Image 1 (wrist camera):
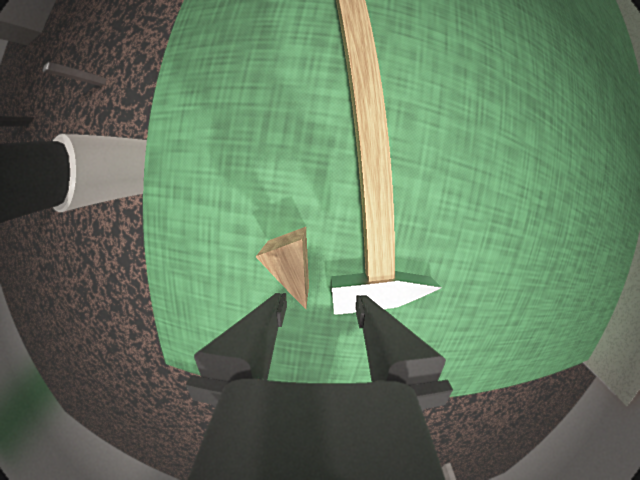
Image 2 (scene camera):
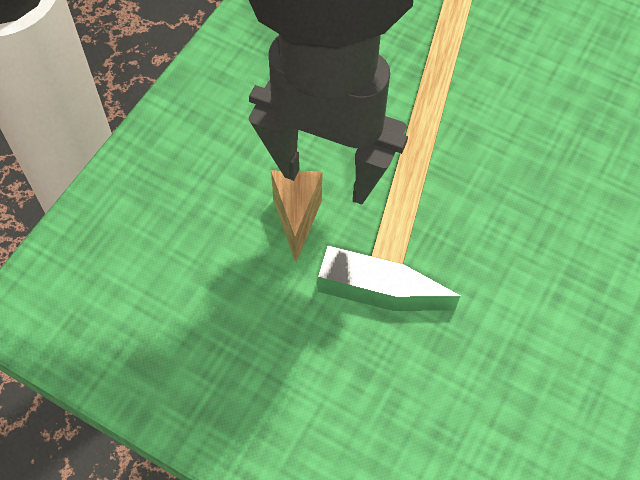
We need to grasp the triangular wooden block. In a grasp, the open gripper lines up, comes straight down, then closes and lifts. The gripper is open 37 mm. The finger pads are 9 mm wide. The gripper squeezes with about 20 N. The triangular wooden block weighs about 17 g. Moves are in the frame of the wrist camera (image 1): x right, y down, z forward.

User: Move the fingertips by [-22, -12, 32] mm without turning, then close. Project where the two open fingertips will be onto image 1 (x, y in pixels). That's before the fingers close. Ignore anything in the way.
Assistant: [260, 270] and [315, 271]

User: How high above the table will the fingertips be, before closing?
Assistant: 33 mm

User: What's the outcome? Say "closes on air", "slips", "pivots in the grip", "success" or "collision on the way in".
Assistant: success

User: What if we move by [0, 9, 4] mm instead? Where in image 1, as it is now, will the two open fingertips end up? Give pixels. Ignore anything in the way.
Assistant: [288, 312] and [353, 313]
